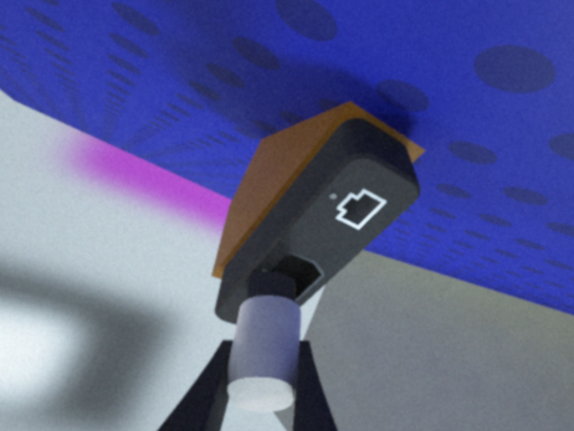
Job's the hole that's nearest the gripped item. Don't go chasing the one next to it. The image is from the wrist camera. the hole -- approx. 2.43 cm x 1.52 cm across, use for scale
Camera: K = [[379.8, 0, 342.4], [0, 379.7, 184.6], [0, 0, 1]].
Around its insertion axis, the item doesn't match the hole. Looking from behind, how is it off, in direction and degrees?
Counter-clockwise by 32°

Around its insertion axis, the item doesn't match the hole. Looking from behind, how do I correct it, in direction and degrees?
Clockwise by 32°

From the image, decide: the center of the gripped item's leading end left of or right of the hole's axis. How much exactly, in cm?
left, 0.5 cm

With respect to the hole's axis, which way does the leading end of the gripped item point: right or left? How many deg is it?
right, 2°

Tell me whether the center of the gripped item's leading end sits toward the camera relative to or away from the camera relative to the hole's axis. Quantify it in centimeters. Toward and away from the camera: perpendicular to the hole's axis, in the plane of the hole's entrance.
away, 0.5 cm

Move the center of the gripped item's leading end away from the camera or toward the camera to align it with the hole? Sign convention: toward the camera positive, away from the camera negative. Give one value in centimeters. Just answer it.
0.5
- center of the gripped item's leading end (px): [274, 292]
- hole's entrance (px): [290, 280]
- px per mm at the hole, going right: 2.8
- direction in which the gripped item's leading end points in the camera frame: [-0.03, -0.63, 0.77]
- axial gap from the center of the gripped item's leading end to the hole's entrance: 0.2 cm
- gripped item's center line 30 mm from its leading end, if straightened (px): [266, 377]
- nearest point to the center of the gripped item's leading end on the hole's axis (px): [290, 284]
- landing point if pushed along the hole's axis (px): [274, 288]
